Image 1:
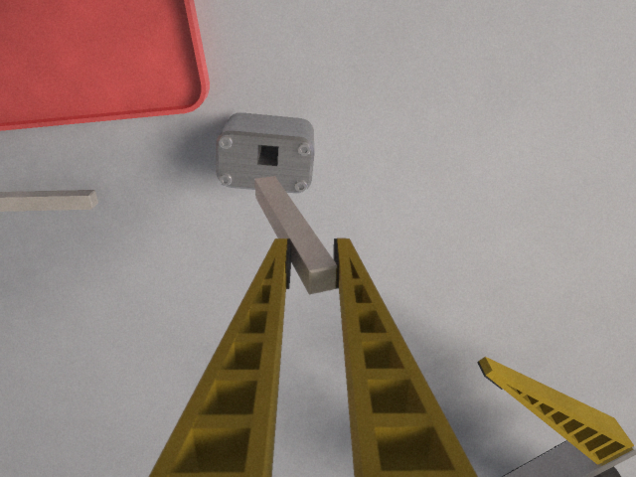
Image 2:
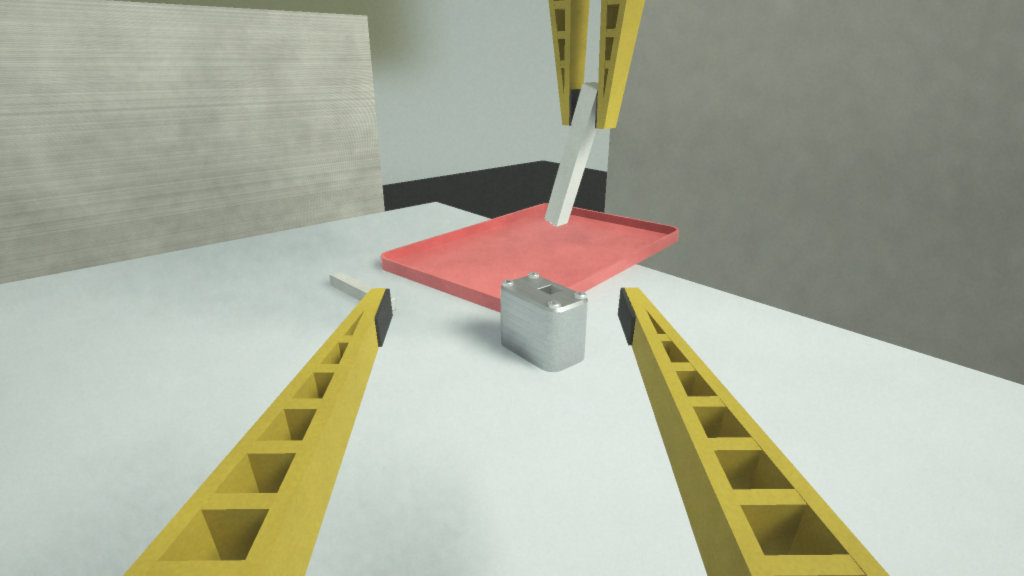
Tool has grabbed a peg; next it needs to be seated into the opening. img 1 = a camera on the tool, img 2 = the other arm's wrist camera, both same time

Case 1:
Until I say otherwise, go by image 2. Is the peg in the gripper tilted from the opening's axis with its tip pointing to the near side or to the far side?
Far side
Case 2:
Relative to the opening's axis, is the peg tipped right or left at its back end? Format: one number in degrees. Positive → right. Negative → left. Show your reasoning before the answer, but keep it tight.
Tip at [555, 221]
50 mm back along its center line: [581, 135]
If it were straight, that would be at [558, 127]
The difference has a component of 22.3 px right
At about 1.99 px/mm, that's 22.3 / 1.99 = 11.2 mm
Its back end leans asin(11.2 / 50) = 13° that way, so its tip points left
Answer: +13
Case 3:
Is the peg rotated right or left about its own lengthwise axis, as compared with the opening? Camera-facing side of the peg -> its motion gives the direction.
Right
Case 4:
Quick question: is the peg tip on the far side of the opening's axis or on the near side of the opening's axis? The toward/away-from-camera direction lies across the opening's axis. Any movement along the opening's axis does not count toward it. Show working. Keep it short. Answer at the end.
Image 2: tip at [555, 221], opening at [550, 289]
Image 1: tip at [265, 186], opening at [267, 155]
Let g be the gap along the axis, d the offset away from image 2's camera, and s the offset to the right in image 2
s ≈ 1.5 mm
In image 2 it looks 37.2 mm out along the axis: 0.92 g + 0.38 d = 37.2
In image 1 it looks 2.1 mm across the axis (right is positive): -0.84 d + 0.55 s = 2.1
Solving: g = 41.1 mm, d = -1.5 mm
Answer: Near side
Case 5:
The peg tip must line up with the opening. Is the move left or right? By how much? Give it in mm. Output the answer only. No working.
Left, 1.5 mm
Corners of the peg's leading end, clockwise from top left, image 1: [255, 179], [273, 176], [274, 193], [256, 195]
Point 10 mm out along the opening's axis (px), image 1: [266, 162]
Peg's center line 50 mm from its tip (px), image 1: [299, 242]
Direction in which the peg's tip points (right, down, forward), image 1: [-0.33, -0.48, 0.81]
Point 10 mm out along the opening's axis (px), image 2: [551, 273]
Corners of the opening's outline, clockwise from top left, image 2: [538, 288], [551, 284], [563, 289], [550, 294]
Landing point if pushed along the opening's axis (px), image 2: [553, 290]
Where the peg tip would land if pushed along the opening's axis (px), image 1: [271, 156]
